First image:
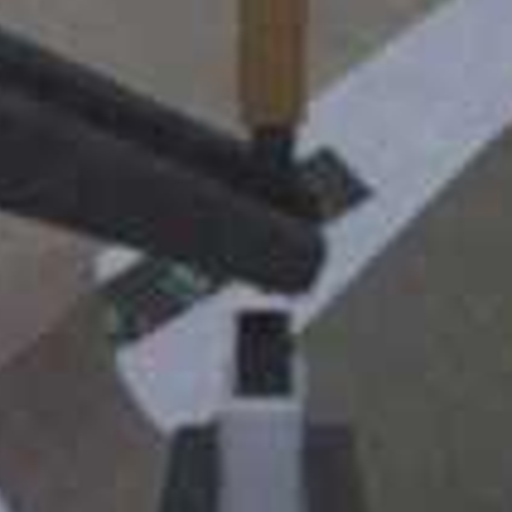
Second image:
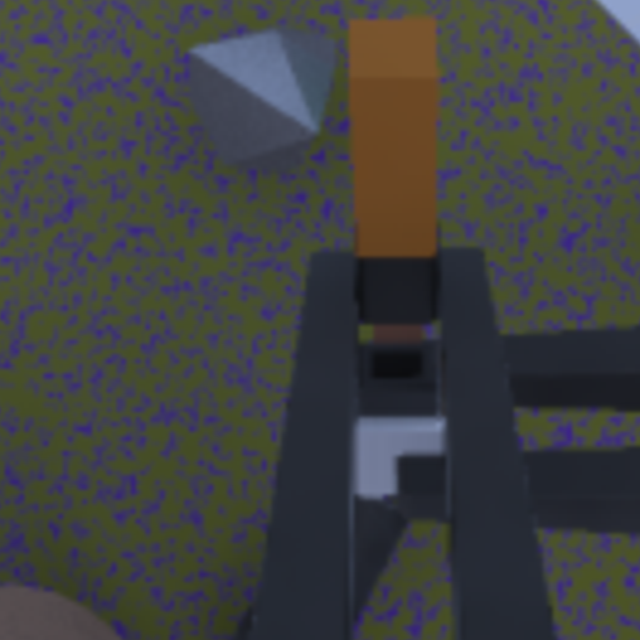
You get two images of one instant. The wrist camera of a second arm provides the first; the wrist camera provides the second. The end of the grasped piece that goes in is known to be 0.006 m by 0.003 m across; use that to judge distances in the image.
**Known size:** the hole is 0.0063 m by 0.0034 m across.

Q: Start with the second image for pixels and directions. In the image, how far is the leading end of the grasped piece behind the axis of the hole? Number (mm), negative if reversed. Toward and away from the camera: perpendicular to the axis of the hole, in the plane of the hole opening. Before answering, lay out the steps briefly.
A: The second image: tip at [398, 330], hole at [398, 363]
The first image: tip at [272, 283], hole at [262, 326]
Let g be the gap along the axis, d the offset away from the second image's camera, and s the offset to the right in the second image
s ≈ 0.1 mm
In the second image it looks 3.8 mm out along the axis: 0.5 g + 0.87 d = 3.8
In the first image it looks 4.8 mm out along the axis: 0.88 g - 0.47 s = 4.8
Solving: g = 5.5 mm, d = 1.2 mm
Answer: 1.2
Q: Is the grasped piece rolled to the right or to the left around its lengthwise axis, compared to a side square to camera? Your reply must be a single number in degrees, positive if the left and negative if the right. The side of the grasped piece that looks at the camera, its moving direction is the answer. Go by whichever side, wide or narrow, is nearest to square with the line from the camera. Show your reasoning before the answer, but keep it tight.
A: Across its tip, its midline runs from [372, 330] to [423, 329]
Square to the camera, that would run from [372, 330] to [423, 329]
So it's rolled about 0°
Answer: 0
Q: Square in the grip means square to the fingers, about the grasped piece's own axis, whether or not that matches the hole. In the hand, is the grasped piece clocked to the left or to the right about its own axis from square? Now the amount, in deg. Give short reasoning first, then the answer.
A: Across its tip, its midline runs from [372, 330] to [423, 329]
Square in the fingers, that would run from [372, 330] to [423, 329]
So it's rolled about 0°
Answer: 0 degrees
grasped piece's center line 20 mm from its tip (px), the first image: [272, 119]
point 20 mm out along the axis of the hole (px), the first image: [262, 165]
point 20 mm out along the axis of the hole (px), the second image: [396, 269]
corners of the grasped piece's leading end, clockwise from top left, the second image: [372, 319], [423, 318], [424, 341], [372, 342]
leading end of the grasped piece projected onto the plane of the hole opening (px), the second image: [398, 354]
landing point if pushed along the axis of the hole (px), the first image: [272, 326]
